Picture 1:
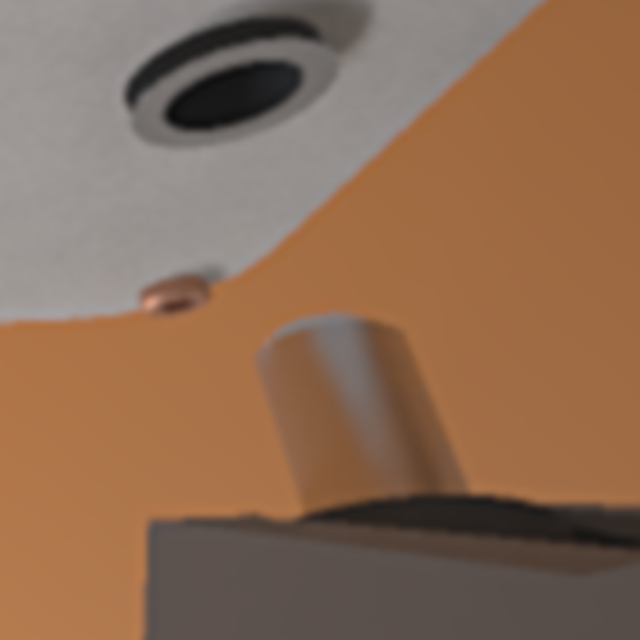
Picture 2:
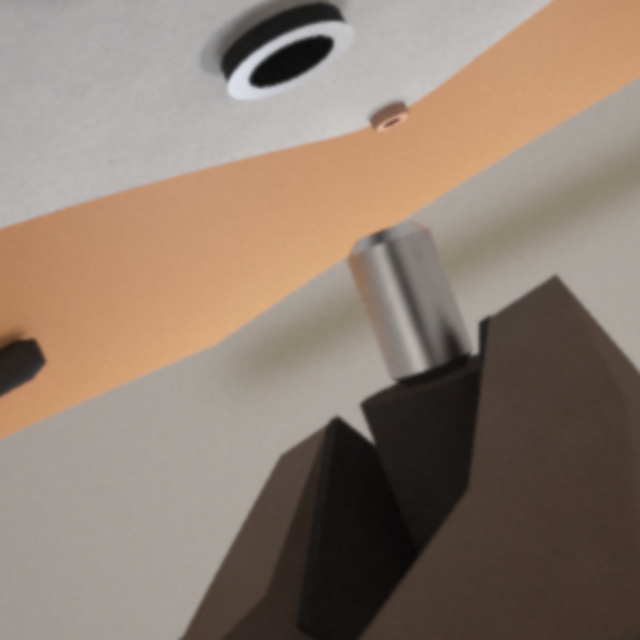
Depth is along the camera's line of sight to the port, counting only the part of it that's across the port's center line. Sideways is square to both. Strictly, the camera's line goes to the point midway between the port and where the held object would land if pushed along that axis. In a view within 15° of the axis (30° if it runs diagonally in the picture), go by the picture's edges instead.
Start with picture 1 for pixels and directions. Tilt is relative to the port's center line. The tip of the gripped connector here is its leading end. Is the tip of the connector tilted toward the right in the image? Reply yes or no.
yes
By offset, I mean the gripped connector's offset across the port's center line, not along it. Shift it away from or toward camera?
Toward
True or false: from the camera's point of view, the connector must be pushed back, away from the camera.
False
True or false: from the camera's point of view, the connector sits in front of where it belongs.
False
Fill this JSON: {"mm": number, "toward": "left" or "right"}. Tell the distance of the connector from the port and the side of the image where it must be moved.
{"mm": 1.1, "toward": "right"}
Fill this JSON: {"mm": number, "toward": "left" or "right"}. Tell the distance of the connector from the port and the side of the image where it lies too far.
{"mm": 1.1, "toward": "left"}
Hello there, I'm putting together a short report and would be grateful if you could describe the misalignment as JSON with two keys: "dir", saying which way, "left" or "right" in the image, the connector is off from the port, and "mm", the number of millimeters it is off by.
{"dir": "left", "mm": 1.1}
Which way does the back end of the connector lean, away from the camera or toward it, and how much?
Toward the camera, 7 degrees.
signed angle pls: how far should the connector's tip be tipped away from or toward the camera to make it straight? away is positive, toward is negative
-7°
